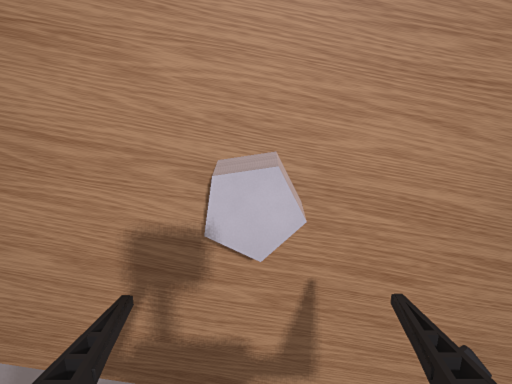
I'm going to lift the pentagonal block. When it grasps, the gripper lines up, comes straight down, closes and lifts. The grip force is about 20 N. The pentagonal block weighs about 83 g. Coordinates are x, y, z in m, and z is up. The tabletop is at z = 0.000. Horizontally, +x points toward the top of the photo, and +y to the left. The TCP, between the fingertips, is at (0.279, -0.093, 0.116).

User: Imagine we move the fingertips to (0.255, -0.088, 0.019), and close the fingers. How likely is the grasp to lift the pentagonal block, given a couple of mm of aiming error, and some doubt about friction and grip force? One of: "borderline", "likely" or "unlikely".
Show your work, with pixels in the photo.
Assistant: Open fingertips: (172, 246) and (335, 245)
Their height above the table: 0.019 m
Way in: clear.
The fingers overlap it by 0.017 m from their tips.
They meet a corner or a slope.
That's too steep for friction to hold.
Answer: unlikely
